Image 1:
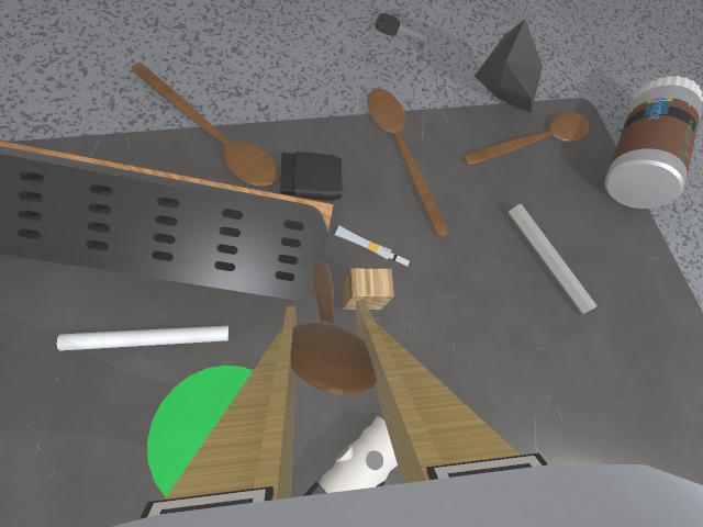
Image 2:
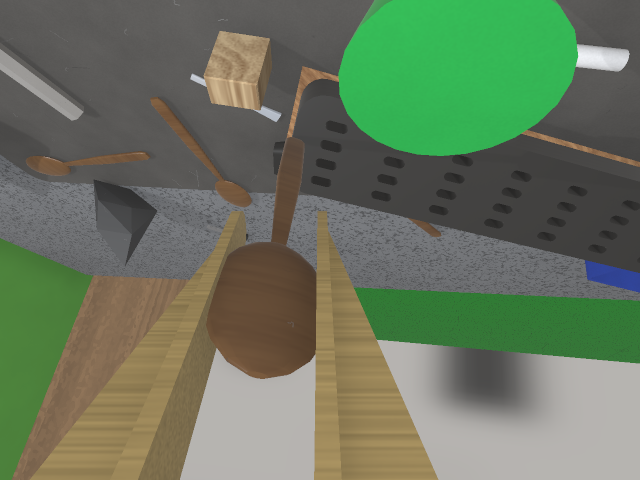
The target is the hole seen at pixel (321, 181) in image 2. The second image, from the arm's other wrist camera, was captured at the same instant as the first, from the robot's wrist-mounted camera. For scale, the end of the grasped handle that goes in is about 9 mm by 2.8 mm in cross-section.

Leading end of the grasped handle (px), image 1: (319, 262)
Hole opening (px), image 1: (293, 225)
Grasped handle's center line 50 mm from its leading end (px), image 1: (323, 290)
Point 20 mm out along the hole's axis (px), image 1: (292, 231)
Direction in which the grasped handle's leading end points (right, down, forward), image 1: [-0.10, -0.23, 0.97]
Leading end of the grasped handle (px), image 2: (295, 139)
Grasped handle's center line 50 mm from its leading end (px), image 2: (288, 185)
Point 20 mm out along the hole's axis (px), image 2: (321, 200)
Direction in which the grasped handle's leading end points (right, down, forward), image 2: [0.00, -0.54, 0.84]
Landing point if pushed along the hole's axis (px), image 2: (295, 139)
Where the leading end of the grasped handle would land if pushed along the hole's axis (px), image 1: (319, 262)

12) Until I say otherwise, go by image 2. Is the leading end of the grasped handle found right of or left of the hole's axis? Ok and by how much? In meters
Left, 0.0132 m

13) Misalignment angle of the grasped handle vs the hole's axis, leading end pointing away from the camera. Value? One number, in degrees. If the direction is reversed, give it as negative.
0.0

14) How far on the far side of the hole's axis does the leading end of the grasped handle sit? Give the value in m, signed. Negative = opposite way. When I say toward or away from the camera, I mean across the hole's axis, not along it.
-0.0196

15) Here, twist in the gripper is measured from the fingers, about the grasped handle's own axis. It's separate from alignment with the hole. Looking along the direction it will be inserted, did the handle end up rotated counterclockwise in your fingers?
No

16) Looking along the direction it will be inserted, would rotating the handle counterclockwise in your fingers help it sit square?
Yes

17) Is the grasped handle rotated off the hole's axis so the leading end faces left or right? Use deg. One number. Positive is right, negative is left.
0.0
